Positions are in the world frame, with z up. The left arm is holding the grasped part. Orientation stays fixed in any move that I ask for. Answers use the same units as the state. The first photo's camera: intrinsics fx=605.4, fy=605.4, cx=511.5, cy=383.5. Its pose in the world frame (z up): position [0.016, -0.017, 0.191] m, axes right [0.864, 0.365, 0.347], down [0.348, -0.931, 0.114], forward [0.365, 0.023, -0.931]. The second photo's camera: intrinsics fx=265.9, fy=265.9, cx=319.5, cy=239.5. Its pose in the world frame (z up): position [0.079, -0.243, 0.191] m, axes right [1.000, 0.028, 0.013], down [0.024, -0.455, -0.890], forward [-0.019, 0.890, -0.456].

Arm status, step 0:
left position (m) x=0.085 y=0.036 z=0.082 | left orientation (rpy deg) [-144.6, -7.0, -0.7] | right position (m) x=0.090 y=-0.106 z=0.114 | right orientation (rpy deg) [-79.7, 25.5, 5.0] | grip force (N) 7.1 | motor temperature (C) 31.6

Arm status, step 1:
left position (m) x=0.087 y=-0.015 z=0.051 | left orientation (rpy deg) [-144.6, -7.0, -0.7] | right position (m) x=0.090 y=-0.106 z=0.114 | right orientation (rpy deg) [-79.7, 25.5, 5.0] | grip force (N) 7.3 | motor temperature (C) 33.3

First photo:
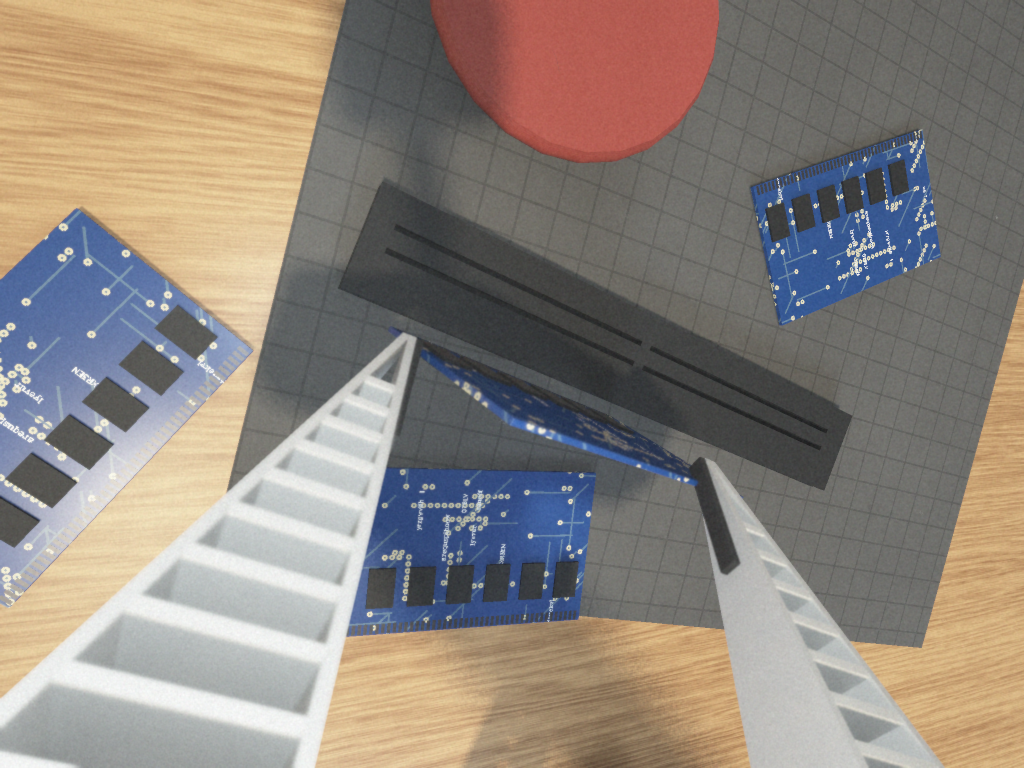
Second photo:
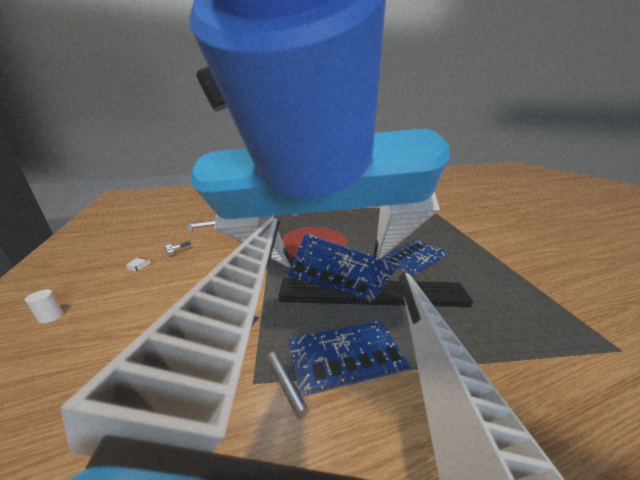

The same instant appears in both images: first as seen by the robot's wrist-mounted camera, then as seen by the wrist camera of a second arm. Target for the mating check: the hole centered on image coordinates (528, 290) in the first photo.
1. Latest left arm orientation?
[-144.6, -7.0, -0.7]
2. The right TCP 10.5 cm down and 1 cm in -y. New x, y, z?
x=0.090 y=-0.116 z=0.009
